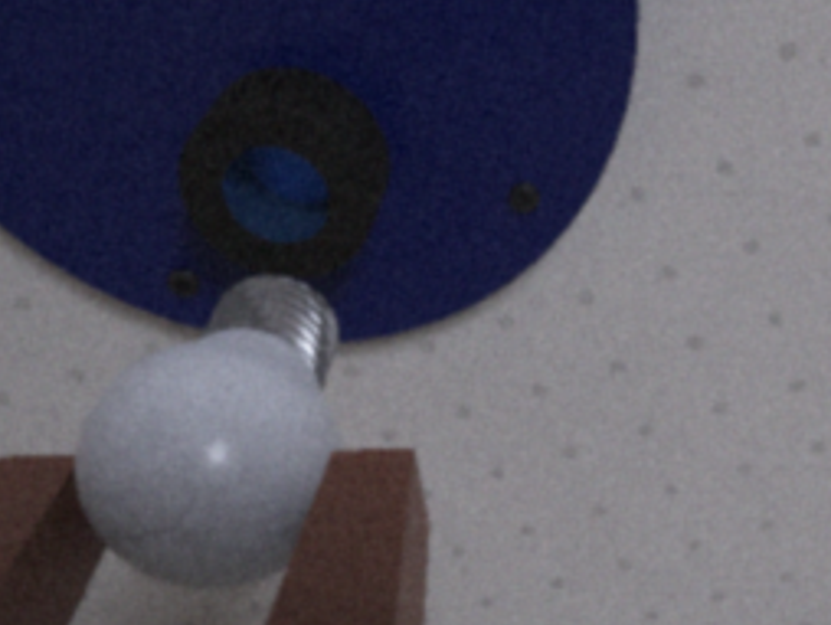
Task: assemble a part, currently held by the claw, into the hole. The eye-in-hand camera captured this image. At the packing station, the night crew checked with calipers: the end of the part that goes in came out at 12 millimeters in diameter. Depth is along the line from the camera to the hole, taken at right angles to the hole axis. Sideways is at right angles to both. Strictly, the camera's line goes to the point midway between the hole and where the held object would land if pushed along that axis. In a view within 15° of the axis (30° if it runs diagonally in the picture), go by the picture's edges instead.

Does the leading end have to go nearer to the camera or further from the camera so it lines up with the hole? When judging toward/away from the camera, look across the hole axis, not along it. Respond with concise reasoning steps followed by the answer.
Leading end at (279, 327), hole at (276, 195)
Gap along the axis ≈ 39.1 mm
Pushed straight in, it lands at (352, 168)
Its miss has a component of 59.8 px nearer to the camera
Scale that way ≈ 7.09 px/mm
Offset = 59.8 / 7.09 = 8.4 mm
So: further
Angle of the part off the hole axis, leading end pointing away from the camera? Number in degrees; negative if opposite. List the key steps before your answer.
Leading end at (279, 327)
30 mm back along its center line: (199, 500)
If it were straight, that would be at (191, 517)
The difference has a component of 18.8 px nearer to the camera
At about 9.49 px/mm, that's 18.8 / 9.49 = 2.0 mm
Its rear end leans asin(2.0 / 30) = 4° that way, so its leading end points further from the camera
So: 4
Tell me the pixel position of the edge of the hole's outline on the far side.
(257, 235)
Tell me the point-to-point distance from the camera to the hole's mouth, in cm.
17.0 cm
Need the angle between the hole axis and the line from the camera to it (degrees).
29°
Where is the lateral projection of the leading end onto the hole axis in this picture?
(185, 359)
